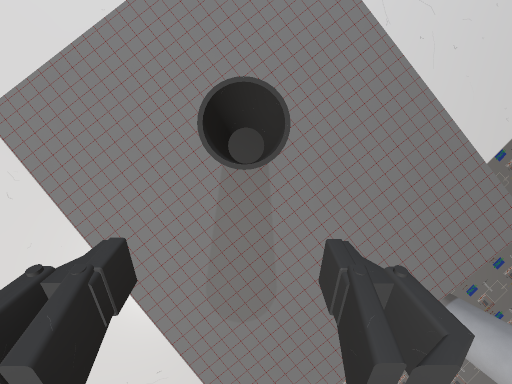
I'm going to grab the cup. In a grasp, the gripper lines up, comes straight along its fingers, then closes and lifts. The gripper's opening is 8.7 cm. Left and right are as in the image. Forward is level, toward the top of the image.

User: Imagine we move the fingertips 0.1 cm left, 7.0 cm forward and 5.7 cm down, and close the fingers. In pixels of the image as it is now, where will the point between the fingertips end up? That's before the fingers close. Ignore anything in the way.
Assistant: (234, 137)

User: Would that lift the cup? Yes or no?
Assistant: Yes
